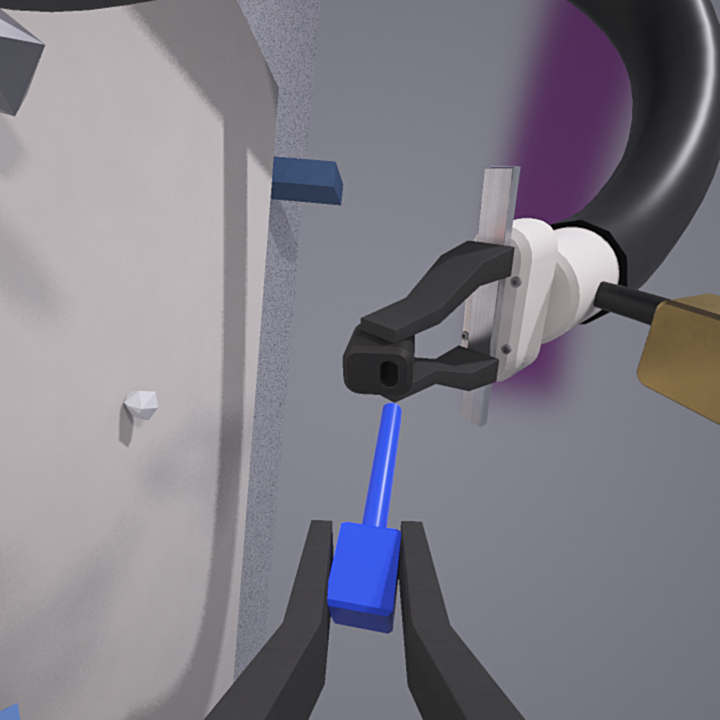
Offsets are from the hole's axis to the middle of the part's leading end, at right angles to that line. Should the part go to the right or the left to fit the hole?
It should go to the left.
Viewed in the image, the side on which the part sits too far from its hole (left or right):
Right
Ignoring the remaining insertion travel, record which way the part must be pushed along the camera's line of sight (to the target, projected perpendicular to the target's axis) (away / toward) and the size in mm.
Toward, 3.4 mm
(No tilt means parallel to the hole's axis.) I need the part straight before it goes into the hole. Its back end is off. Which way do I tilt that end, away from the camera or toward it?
Toward the camera.
